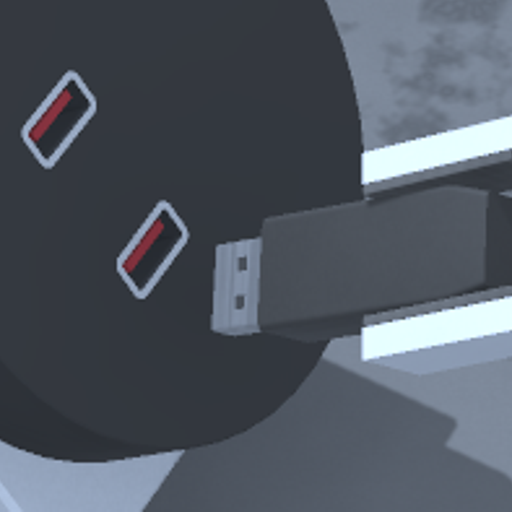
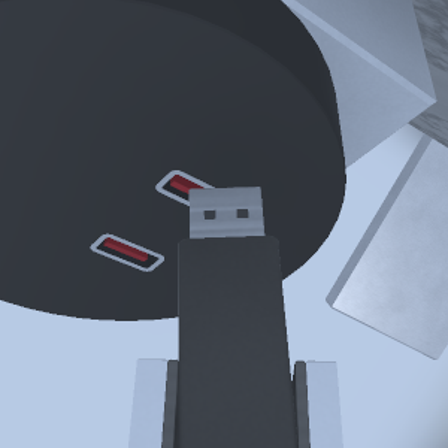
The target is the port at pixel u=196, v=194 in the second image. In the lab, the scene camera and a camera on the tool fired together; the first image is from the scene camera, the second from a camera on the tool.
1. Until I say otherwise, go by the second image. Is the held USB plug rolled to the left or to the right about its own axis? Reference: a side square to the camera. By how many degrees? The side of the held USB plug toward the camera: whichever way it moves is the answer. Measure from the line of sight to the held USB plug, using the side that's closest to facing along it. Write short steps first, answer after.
Across its tip, its midline runs from (189, 196) to (260, 194)
Square to the camera, that would run from (189, 196) to (260, 193)
So it's rolled about 1° to the right
Answer: right, 1 deg

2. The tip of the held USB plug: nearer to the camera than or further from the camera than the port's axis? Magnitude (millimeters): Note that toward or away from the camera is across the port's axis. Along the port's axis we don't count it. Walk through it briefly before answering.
The second image: tip at (225, 195), port at (196, 194)
The first image: tip at (224, 290), port at (152, 249)
Let g be the gap along the axis, d the offset away from the second image's camera, and s the offset to the right in the second image
s ≈ 5.1 mm
In the second image it looks 0.0 mm out along the axis: 0.77 g + 0.64 d - 0.02 s = 0.0
In the first image it looks 8.6 mm out along the axis: 0.71 g - 0.66 d - 0.25 s = 8.6
Solving: g = 6.6 mm, d = -7.8 mm
Answer: nearer, 7.8 mm

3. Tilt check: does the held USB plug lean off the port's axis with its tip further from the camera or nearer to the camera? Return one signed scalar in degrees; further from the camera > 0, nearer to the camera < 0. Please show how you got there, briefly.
Tip at (225, 195)
30 mm back along its center line: (233, 355)
If it were straight, that would be at (227, 353)
The difference has a component of 2.3 px further from the camera
At about 3.16 px/mm, that's 2.3 / 3.16 = 0.7 mm
Its rear end leans asin(0.7 / 30) = 1° that way, so its tip points nearer to the camera
Answer: -1

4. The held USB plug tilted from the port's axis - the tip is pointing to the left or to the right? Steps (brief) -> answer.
Tip at (225, 195)
30 mm back along its center line: (233, 355)
If it were straight, that would be at (227, 353)
The difference has a component of 6.2 px to the right
At about 6.82 px/mm, that's 6.2 / 6.82 = 0.9 mm
Its rear end leans asin(0.9 / 30) = 2° that way, so its tip points to the left
Answer: left

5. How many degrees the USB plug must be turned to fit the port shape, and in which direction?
38° clockwise

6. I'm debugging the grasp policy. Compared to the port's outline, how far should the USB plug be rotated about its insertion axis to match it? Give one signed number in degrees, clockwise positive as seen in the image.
38°

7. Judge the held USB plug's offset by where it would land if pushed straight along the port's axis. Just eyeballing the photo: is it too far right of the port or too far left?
It's too far right.
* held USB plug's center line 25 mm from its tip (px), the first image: (352, 269)
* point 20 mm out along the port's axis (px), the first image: (254, 228)
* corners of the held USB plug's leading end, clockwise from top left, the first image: (215, 244), (238, 251), (234, 336), (210, 330)
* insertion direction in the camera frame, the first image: [-0.70, 0.23, 0.68]
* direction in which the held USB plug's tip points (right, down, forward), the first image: [-0.68, 0.21, 0.71]
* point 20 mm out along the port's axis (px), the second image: (194, 286)
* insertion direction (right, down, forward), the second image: [-0.02, -0.82, 0.57]
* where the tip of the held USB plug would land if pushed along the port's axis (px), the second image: (224, 165)
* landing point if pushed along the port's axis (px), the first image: (190, 297)

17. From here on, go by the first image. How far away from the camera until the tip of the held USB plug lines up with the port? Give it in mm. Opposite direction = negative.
-5.6

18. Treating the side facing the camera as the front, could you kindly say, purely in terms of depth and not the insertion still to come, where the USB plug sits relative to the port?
Behind it

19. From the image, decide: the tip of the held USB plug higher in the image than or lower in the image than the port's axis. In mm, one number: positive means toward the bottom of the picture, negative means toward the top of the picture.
7.5

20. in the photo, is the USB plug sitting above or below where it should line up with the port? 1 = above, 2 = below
2
